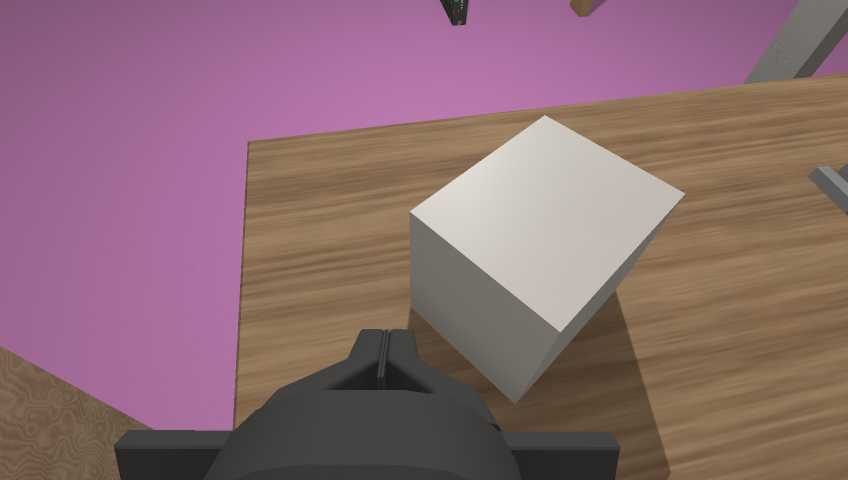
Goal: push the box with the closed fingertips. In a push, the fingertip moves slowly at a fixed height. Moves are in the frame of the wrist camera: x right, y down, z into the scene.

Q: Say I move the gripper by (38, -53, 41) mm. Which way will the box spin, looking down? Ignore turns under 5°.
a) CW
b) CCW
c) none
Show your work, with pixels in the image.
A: The push goes from (387, 354) to (478, 216).
In the image, it goes mostly up.
The center of mass is at (530, 257). Projected to the push's height, it's at (545, 218).
The push's line passes left of the center of mass.
Pushing up, left of the center of mass, turns it clockwise.
Answer: a

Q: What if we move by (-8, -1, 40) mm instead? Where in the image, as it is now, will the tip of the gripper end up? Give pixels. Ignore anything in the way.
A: (377, 328)

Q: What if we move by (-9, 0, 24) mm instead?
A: (370, 339)

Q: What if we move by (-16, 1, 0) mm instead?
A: (343, 357)

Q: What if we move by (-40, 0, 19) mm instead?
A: (292, 342)

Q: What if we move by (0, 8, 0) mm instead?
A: (387, 375)

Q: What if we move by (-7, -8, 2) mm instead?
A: (370, 330)
